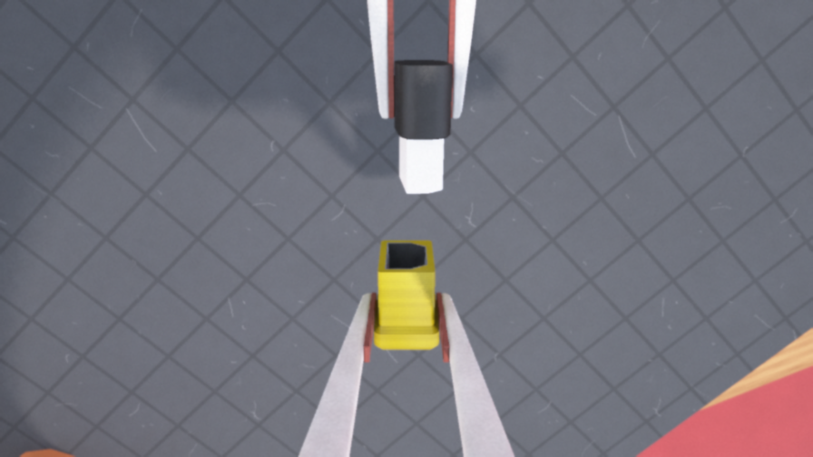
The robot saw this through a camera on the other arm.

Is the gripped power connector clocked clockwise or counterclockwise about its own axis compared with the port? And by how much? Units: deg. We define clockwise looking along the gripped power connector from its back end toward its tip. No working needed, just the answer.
Counterclockwise, 7°
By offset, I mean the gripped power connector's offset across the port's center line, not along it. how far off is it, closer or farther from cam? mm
farther, 12 mm
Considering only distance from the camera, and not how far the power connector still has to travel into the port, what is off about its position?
It is too far from the camera
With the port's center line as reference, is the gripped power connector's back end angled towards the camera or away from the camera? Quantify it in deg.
0°
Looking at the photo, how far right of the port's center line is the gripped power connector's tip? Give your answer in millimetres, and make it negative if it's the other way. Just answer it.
+4
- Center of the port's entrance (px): (406, 255)
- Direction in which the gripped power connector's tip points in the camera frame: [0.00, 0.93, 0.36]
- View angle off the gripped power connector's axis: 73°
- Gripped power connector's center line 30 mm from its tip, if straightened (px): (421, 77)
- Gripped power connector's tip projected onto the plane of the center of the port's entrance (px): (420, 238)
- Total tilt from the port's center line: 0°
